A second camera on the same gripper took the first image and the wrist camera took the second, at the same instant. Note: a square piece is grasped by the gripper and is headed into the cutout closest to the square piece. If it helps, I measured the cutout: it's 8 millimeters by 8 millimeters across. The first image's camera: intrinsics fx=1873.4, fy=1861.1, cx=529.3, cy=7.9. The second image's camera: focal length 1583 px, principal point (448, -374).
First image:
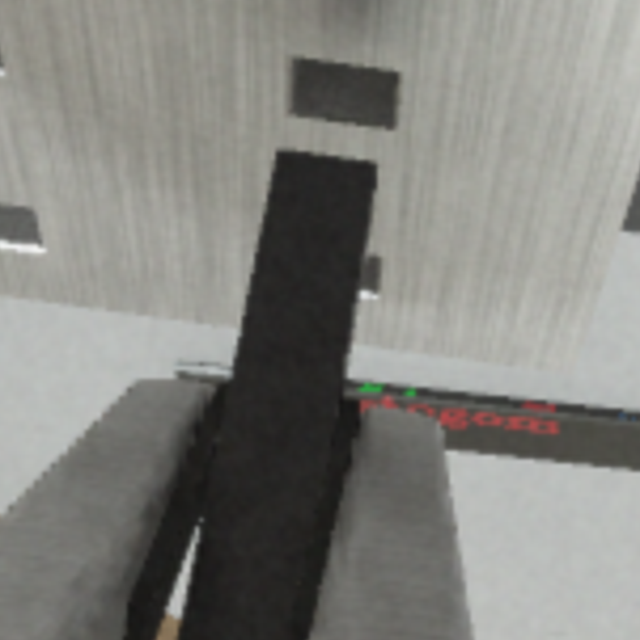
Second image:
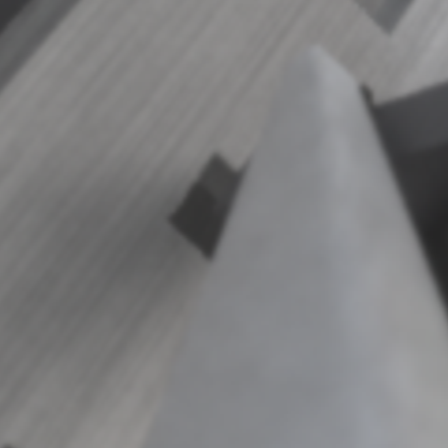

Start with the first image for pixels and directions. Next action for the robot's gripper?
It's lined up and straight, so slide it straight in.
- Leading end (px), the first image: (327, 177)
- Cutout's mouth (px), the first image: (343, 94)
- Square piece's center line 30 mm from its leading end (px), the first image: (252, 581)
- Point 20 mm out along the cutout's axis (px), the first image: (298, 334)
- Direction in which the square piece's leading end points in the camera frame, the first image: [0.10, -0.81, 0.57]
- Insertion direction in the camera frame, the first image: [0.10, -0.81, 0.57]
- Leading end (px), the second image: (261, 205)
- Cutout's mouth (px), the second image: (224, 214)
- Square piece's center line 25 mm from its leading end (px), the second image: (415, 161)
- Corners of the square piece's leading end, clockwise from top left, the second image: (255, 145), (310, 199), (267, 266), (209, 211)
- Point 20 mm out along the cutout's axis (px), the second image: (334, 182)
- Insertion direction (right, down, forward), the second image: [-0.57, 0.40, 0.72]
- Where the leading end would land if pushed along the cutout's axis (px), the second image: (222, 216)
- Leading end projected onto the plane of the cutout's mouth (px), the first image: (343, 92)
